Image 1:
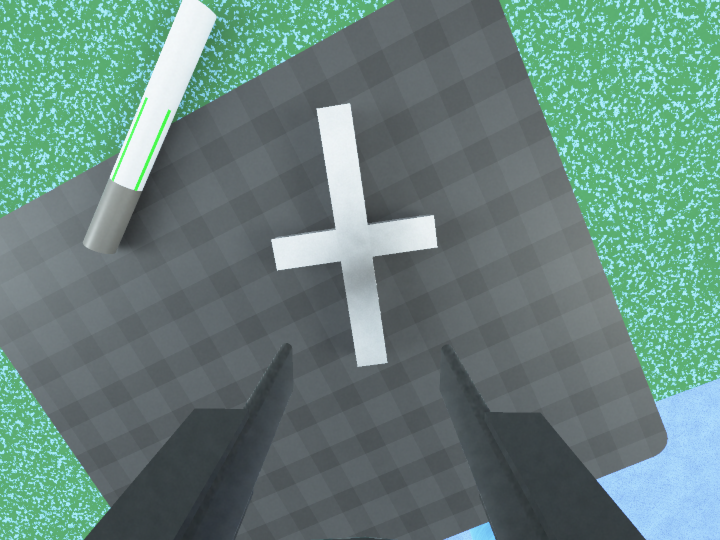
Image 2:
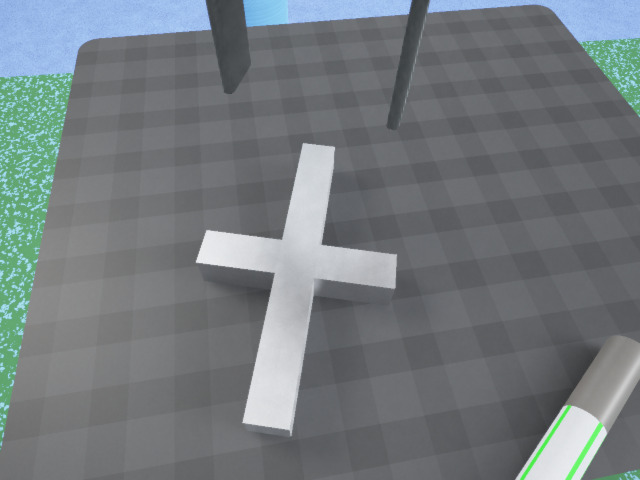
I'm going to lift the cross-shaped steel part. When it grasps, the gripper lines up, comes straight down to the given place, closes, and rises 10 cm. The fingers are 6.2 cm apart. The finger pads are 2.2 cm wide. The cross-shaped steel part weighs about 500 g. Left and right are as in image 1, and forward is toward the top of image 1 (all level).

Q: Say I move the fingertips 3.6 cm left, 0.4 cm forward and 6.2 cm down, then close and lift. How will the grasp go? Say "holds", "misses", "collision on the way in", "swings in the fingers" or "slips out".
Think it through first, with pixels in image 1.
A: Open fingertips: (253, 315) and (358, 315)
Their height above the table: 0.5 cm
Way in: a finger hits the cross-shaped steel part at (361, 339).
Answer: collision on the way in
